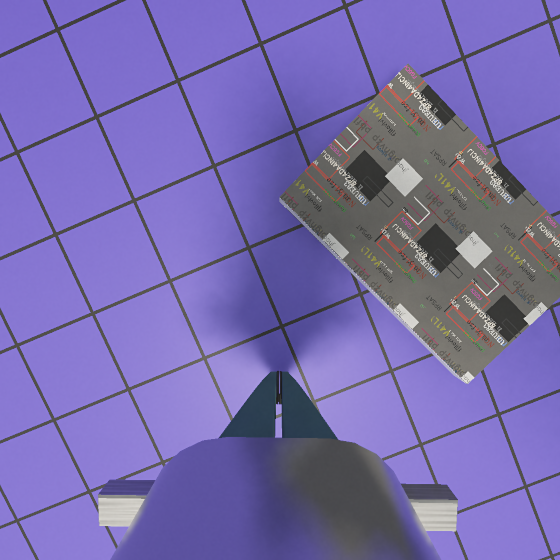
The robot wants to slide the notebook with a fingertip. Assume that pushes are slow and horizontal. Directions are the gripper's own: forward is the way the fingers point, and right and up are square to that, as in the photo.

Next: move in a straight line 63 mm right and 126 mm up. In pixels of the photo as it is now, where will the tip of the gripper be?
(394, 156)

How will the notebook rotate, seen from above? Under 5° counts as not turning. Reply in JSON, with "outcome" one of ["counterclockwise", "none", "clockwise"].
{"outcome": "clockwise"}
